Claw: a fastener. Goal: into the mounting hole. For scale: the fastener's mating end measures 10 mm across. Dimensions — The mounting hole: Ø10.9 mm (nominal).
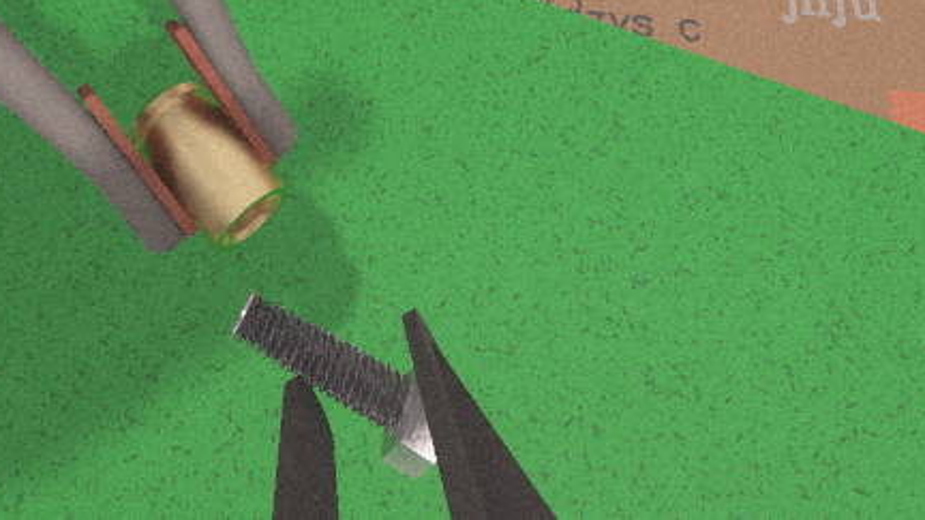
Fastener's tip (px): (240, 312)
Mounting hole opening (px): (252, 220)
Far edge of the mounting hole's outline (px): (256, 227)
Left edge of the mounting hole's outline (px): (229, 240)
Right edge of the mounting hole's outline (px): (275, 200)
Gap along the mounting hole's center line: 9.9 mm
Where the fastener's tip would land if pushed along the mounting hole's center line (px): (208, 268)
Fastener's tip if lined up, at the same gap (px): (287, 263)
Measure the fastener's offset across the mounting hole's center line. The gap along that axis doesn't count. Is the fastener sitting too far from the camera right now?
Yes
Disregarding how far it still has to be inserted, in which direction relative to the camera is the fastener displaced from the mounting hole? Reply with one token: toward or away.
away
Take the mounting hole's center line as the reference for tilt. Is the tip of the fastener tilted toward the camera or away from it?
toward
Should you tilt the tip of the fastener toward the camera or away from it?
away
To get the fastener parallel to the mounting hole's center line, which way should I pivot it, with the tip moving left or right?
Right
